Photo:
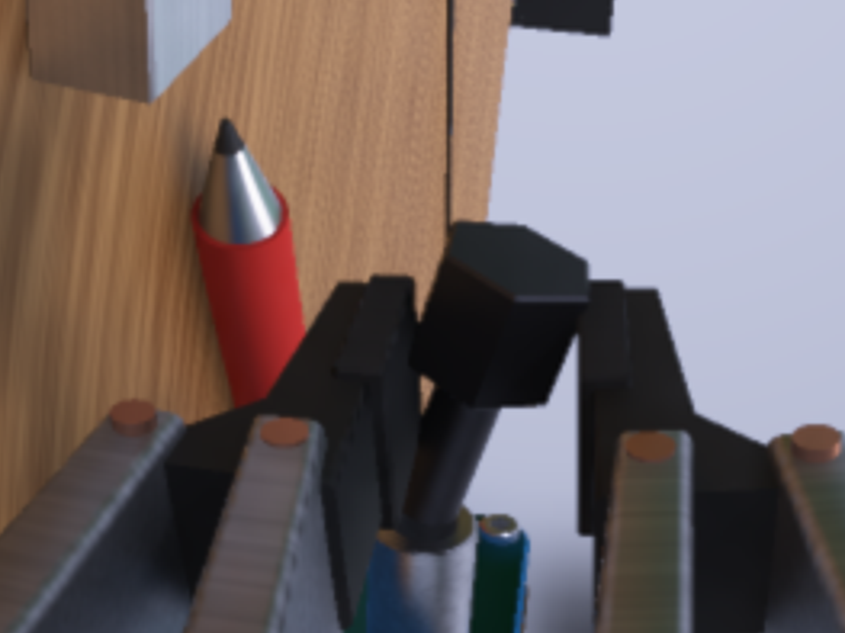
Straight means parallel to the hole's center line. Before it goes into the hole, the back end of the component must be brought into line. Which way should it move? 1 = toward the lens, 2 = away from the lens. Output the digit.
2

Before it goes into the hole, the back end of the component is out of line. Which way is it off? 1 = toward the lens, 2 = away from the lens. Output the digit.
1

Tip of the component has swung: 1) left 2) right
1
